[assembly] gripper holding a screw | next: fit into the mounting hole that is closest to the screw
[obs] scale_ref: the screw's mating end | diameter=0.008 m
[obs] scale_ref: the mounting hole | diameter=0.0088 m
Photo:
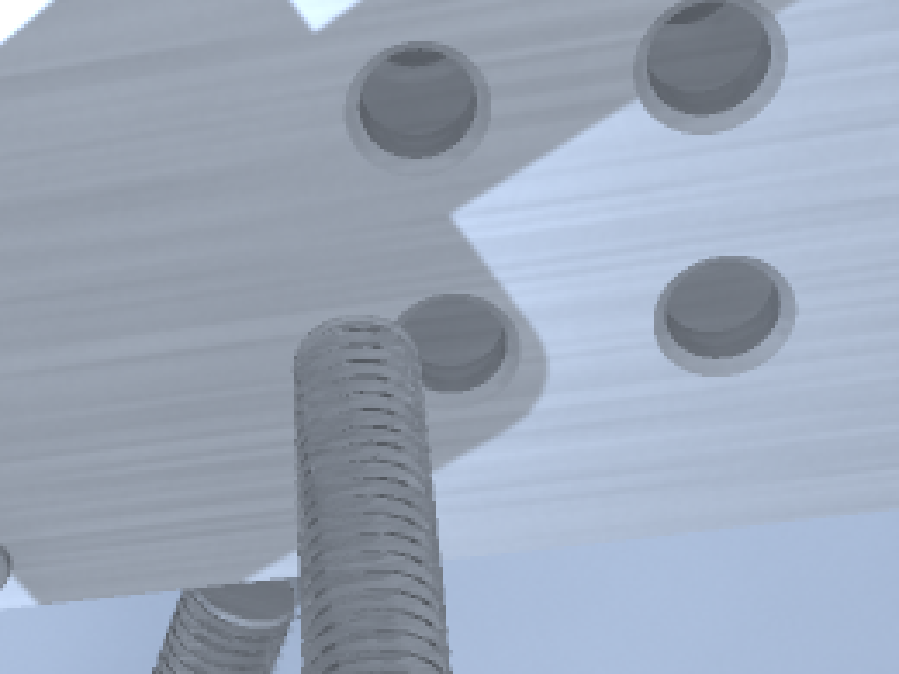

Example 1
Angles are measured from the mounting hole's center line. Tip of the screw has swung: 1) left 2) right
1
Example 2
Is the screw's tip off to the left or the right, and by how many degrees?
The left, 3°
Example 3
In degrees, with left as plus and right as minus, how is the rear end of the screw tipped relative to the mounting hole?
-3°
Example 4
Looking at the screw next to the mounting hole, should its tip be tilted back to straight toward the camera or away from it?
Its tip should be tilted back away from the camera.
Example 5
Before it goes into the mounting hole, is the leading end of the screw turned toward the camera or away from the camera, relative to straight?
toward
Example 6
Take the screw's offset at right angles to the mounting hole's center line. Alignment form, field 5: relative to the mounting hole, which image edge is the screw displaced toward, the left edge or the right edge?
Left edge
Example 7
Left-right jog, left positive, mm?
-4.1 mm
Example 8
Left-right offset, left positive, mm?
4.1 mm
